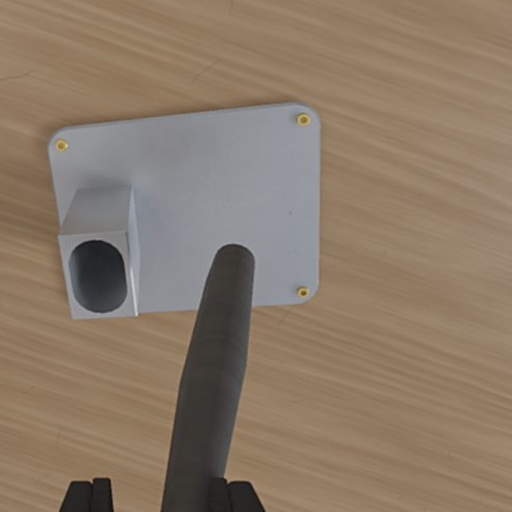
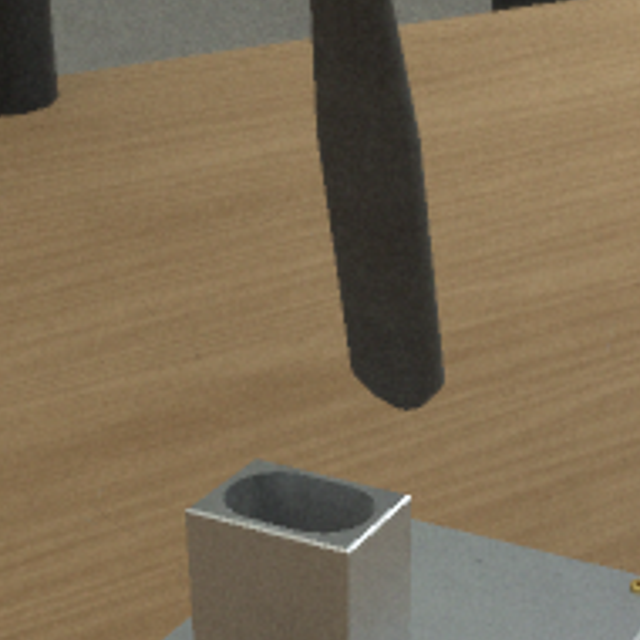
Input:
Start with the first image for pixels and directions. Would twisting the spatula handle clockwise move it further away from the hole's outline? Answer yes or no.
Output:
Yes
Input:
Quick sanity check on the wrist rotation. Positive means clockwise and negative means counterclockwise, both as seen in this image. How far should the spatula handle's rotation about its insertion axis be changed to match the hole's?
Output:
-20.8°
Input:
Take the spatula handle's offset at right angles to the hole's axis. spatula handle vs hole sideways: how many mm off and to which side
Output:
34.6 mm, right
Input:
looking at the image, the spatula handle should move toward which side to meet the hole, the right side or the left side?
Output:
the left side
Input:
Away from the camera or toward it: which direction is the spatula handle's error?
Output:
Toward the camera.
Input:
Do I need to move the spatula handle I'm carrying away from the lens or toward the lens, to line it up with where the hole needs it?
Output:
I need to move it away from the lens.
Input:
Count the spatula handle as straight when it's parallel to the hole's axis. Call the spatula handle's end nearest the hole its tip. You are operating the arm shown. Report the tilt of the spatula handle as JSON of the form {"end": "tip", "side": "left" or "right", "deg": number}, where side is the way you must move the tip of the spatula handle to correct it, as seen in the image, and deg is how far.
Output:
{"end": "tip", "side": "left", "deg": 12.5}
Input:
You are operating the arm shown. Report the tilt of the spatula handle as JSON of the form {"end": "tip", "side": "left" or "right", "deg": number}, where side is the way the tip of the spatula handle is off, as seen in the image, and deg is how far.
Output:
{"end": "tip", "side": "right", "deg": 12.5}
